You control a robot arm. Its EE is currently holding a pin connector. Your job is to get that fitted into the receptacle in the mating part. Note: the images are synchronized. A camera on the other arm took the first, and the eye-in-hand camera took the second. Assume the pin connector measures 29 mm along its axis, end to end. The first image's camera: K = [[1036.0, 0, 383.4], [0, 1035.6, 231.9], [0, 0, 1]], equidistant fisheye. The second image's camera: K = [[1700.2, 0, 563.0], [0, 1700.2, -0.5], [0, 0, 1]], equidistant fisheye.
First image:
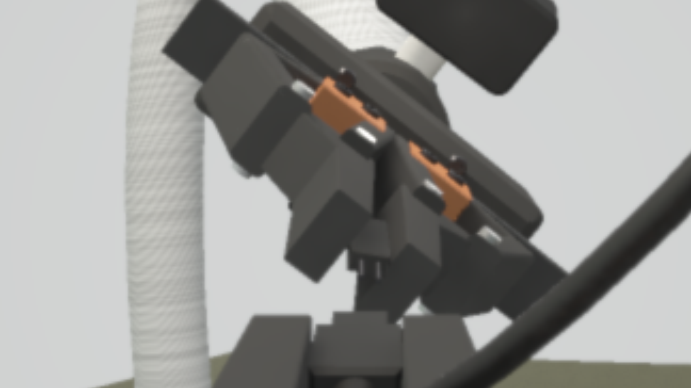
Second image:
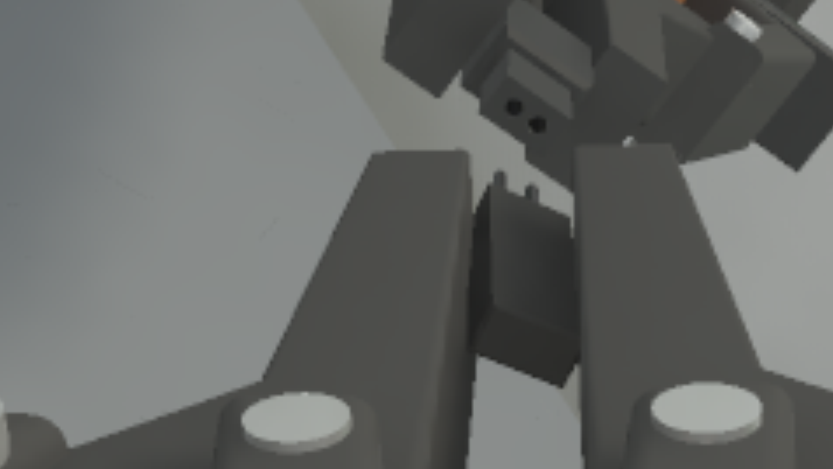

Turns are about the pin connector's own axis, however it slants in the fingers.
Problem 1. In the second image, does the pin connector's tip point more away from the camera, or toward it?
Away
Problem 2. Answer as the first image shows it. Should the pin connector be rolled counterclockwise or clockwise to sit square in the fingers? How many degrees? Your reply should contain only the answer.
27 degrees clockwise
